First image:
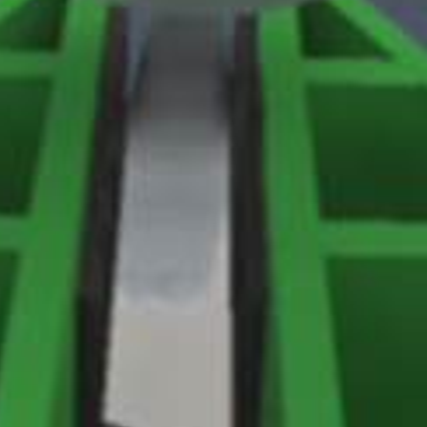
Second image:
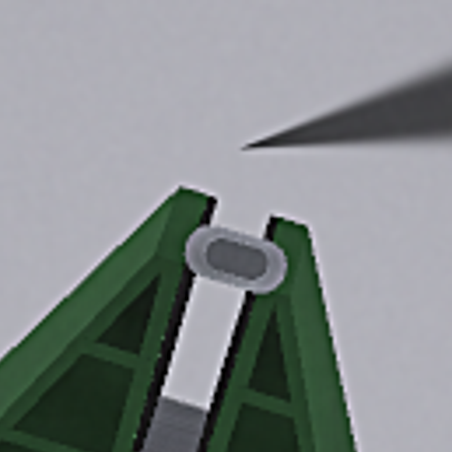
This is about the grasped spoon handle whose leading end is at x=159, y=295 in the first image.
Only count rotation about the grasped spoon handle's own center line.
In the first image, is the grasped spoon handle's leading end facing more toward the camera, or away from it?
away

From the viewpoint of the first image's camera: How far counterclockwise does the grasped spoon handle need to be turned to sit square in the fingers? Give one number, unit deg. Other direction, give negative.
1
